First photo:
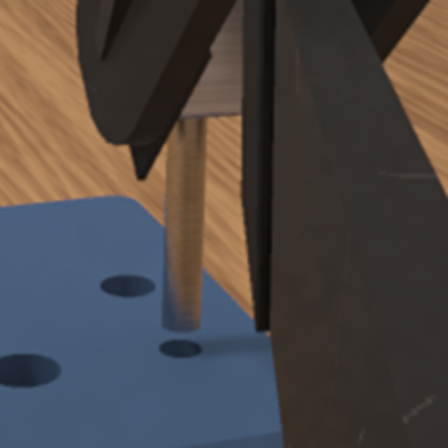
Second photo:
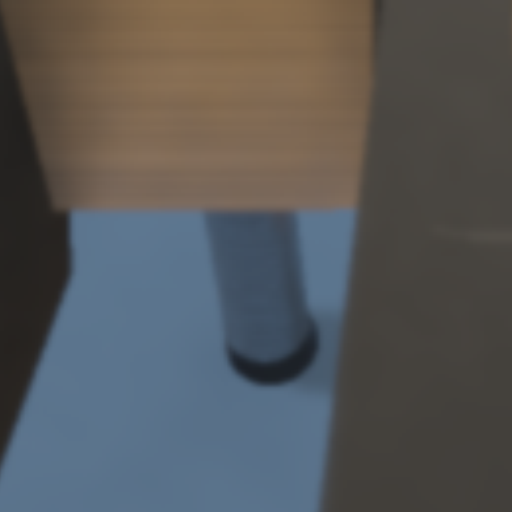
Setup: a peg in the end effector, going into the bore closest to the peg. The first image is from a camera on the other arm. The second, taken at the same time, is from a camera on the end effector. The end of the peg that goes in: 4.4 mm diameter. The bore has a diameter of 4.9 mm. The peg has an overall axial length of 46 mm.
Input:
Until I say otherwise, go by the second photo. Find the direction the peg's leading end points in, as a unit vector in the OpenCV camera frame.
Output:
[0.00, 0.50, 0.87]

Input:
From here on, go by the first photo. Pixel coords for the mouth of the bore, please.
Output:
[180, 348]

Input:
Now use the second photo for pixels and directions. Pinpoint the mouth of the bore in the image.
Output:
[271, 341]

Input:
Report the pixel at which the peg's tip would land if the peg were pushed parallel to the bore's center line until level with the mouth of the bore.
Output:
[271, 341]

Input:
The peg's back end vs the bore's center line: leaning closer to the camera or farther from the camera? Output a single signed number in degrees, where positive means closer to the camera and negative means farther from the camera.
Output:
-4

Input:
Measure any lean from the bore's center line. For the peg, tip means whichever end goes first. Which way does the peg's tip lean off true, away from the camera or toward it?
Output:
Toward

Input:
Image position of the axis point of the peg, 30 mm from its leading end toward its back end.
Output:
[222, 15]

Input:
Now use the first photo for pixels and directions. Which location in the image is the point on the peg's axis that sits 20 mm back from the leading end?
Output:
[186, 152]

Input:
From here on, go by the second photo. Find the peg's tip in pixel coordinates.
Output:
[266, 321]

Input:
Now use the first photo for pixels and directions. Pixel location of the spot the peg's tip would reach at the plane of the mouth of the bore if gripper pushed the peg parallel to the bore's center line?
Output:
[180, 348]

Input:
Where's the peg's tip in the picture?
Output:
[181, 325]

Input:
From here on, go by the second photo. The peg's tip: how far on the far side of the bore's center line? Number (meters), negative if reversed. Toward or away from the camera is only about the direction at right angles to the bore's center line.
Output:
0.0000

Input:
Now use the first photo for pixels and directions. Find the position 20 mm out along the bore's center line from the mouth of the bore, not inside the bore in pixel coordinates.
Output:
[185, 181]

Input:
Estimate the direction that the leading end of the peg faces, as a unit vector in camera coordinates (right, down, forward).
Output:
[-0.03, 0.98, 0.20]

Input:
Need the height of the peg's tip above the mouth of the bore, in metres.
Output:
0.0028 m

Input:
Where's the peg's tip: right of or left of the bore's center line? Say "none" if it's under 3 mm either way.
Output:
none
